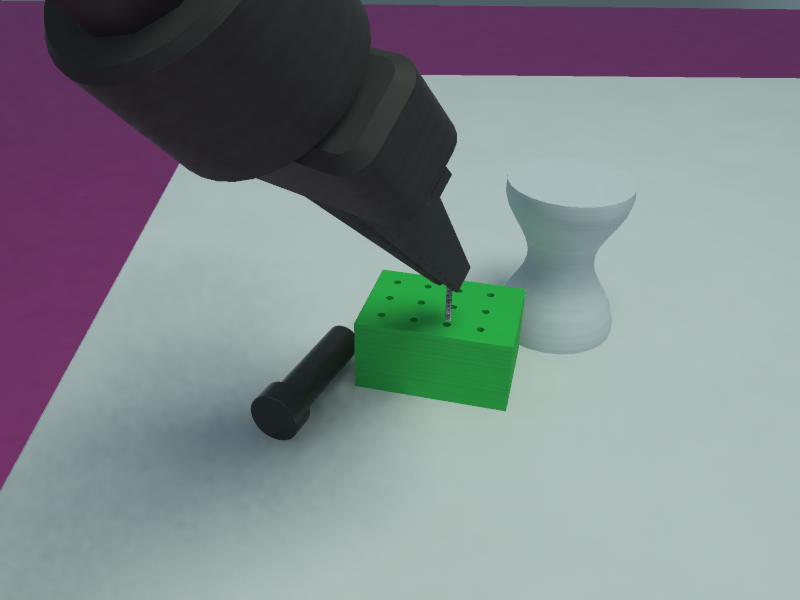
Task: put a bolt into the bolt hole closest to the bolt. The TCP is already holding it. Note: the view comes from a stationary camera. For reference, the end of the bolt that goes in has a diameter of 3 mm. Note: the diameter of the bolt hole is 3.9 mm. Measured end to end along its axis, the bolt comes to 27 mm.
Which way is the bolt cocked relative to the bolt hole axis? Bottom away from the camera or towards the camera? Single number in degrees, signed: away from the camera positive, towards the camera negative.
0
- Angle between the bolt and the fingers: 43 deg
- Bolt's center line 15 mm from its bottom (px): (449, 293)

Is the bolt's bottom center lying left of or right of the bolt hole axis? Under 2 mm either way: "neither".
neither
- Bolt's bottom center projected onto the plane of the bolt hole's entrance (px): (447, 324)
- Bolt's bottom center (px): (447, 319)
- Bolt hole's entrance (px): (446, 324)

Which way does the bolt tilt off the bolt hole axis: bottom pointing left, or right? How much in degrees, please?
0 deg

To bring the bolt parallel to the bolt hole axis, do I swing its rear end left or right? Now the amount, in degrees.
0 deg
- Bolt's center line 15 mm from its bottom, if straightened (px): (449, 293)
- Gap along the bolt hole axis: 2.9 mm
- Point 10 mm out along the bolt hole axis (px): (447, 307)
